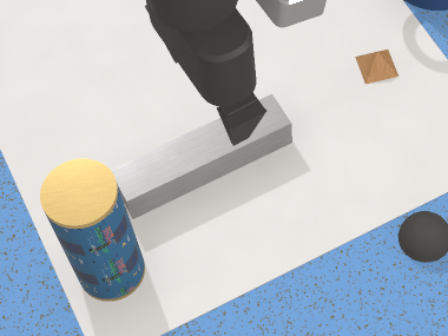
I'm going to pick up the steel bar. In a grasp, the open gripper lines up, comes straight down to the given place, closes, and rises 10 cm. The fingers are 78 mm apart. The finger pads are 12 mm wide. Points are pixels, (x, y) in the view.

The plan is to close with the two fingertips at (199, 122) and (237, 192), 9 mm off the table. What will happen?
It's held firmly, and lifts cleanly.
